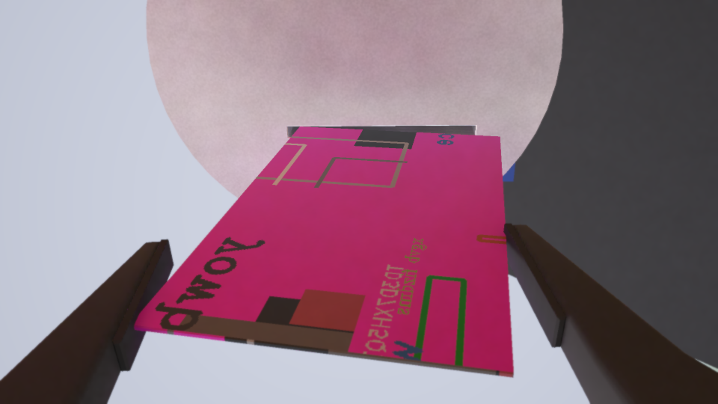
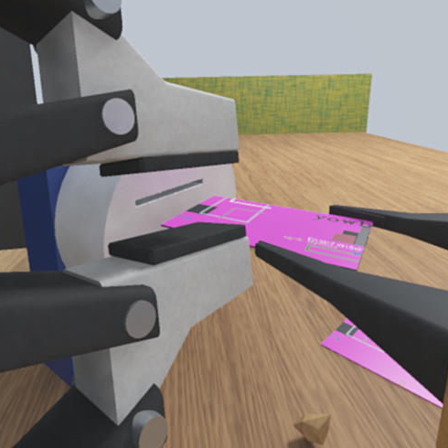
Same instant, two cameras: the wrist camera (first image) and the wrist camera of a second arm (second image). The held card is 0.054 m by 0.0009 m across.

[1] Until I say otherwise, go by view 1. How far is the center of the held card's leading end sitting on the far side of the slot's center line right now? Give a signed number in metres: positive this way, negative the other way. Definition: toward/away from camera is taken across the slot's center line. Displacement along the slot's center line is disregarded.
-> -0.0061
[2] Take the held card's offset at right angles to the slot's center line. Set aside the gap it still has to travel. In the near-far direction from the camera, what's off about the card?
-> It's too near the camera.
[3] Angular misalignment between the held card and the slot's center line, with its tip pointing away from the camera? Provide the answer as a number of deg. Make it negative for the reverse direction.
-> 0
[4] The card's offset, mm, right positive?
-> 4.6 mm
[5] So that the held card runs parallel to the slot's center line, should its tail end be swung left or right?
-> right
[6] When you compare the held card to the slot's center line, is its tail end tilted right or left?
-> left
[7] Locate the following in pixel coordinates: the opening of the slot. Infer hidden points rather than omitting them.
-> (380, 131)
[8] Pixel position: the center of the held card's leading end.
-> (396, 132)
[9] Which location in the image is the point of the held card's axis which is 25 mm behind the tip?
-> (381, 170)
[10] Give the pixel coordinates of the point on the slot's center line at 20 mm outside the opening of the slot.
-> (379, 157)
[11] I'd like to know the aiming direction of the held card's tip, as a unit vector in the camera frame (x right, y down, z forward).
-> [0.20, -0.45, 0.87]
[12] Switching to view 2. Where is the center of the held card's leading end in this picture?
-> (190, 209)
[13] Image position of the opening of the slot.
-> (172, 191)
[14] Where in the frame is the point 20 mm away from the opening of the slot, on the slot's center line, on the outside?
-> (200, 197)
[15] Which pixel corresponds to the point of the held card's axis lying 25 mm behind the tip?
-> (232, 217)
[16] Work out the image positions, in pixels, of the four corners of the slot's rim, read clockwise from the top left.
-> (135, 200), (202, 178), (203, 183), (135, 206)
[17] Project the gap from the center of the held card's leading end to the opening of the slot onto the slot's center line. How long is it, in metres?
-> 0.0168 m
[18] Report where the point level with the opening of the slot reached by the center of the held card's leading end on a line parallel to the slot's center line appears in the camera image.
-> (167, 203)
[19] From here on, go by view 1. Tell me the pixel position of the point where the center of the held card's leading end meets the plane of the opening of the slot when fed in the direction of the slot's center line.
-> (396, 112)
